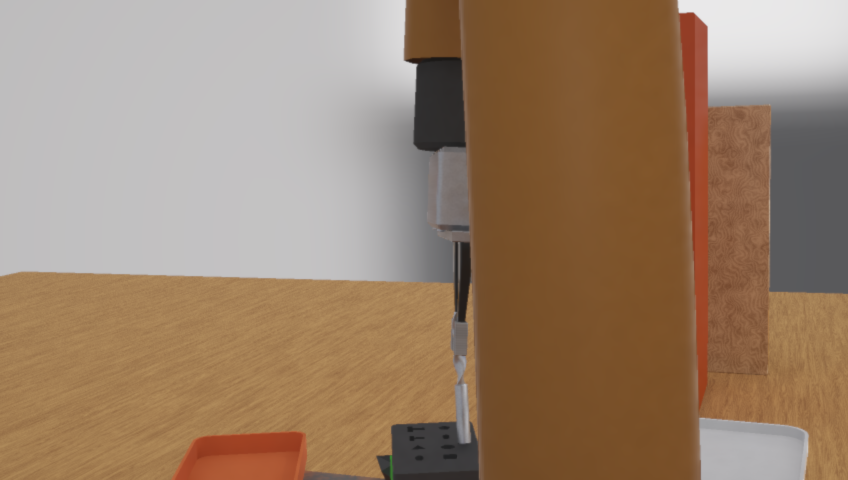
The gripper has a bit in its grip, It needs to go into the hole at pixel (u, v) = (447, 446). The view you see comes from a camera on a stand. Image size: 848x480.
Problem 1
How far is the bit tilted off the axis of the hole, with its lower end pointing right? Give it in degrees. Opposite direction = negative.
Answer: 1.3
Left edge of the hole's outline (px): (440, 446)
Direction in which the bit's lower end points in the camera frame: [0.05, 1.00, -0.07]
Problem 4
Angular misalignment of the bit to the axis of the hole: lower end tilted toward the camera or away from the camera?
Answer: Toward
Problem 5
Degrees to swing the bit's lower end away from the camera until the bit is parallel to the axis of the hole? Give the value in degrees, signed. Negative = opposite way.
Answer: 10.9
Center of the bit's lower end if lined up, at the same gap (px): (447, 445)
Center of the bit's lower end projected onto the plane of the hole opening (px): (464, 444)
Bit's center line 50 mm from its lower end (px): (459, 359)
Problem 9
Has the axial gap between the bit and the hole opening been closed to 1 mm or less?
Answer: Yes
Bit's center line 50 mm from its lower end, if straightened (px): (461, 361)
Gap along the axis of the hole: 0.8 mm
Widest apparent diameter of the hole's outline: 14 px
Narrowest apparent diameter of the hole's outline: 5 px
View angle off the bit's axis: 82.0°
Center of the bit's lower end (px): (464, 443)
